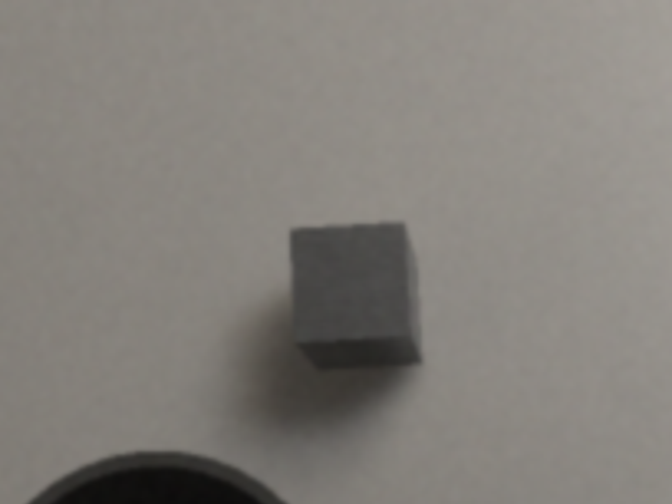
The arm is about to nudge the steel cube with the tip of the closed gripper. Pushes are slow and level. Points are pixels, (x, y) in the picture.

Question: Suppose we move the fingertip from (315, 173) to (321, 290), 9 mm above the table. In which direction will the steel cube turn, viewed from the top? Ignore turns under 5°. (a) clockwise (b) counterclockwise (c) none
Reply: b

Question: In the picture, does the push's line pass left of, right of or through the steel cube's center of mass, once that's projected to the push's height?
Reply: Left of it

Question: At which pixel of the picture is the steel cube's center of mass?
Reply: (359, 299)

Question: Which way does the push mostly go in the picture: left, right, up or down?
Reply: down
